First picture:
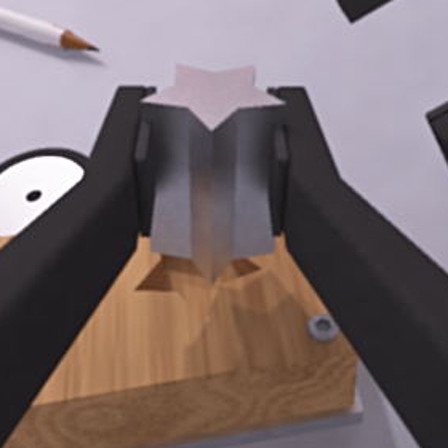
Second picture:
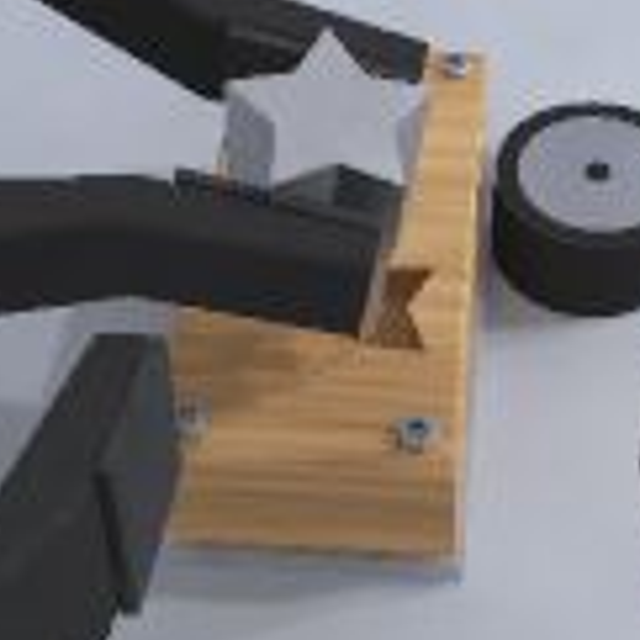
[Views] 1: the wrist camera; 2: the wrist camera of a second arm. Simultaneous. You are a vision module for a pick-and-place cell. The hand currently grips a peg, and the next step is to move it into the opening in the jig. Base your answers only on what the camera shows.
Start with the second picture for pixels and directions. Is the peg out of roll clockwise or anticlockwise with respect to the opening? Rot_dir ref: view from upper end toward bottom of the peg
clockwise
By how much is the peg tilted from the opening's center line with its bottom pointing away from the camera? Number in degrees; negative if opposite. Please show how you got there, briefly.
Bottom at [315, 271]
30 mm back along its center line: [331, 131]
If it were straight, that would be at [290, 100]
The difference has a component of 30.2 px nearer to the camera
At about 5.88 px/mm, that's 30.2 / 5.88 = 5.1 mm
Its upper end leans asin(5.1 / 30) = 10° that way, so its bottom points further from the camera
Answer: 10
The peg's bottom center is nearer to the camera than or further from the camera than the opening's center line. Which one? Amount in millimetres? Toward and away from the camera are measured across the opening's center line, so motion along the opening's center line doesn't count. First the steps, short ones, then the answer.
The second picture: bottom at [315, 271], opening at [354, 304]
The first picture: bottom at [213, 239], opening at [196, 262]
Let g be the gap along the axis, d the offset away from the second picture's camera, and s the offset to the right in the second picture
s ≈ -5.0 mm
In the second picture it looks 5.1 mm out along the axis: 0.64 g + 0.77 d + 0.02 s = 5.1
In the first picture it looks 4.2 mm across the axis (right is positive): -0.99 d - 0.12 s = 4.2
Solving: g = 12.5 mm, d = -3.6 mm
Answer: 3.6 mm nearer
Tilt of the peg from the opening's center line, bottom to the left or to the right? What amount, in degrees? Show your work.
Bottom at [315, 271]
30 mm back along its center line: [331, 131]
If it were straight, that would be at [290, 100]
The difference has a component of 37.0 px to the right
At about 8.68 px/mm, that's 37.0 / 8.68 = 4.3 mm
Its upper end leans asin(4.3 / 30) = 8° that way, so its bottom points to the left
Answer: 8° left
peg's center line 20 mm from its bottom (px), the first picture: [213, 155]
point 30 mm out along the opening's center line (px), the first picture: [174, 167]
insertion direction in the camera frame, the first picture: [0.09, 0.72, 0.69]
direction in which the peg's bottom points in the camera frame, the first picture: [-0.03, 0.84, 0.54]
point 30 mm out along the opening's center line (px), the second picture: [338, 153]
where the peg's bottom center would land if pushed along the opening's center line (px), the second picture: [323, 327]
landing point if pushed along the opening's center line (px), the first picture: [220, 274]
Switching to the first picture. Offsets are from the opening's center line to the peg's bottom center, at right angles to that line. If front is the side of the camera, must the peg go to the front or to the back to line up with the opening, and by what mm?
To the back, 4.4 mm.
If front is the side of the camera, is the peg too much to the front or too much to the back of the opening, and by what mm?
Too much to the front, 4.4 mm.
